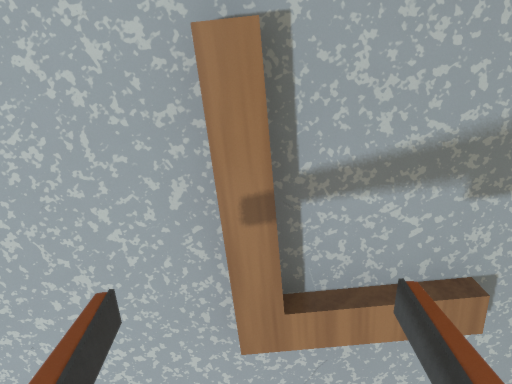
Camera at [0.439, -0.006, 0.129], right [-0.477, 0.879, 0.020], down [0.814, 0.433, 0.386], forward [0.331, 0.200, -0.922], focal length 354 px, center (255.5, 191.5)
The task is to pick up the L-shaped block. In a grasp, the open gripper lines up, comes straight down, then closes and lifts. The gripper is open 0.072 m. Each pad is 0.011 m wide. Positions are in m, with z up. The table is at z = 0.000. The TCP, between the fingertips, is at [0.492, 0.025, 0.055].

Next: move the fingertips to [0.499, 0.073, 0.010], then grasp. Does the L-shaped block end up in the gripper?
No.

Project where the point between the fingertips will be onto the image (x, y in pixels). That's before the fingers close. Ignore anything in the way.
[347, 280]

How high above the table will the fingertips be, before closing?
0.010 m

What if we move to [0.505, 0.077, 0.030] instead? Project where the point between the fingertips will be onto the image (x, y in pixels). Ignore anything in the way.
[361, 331]

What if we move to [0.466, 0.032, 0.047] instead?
[325, 217]

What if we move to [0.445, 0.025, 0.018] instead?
[326, 114]
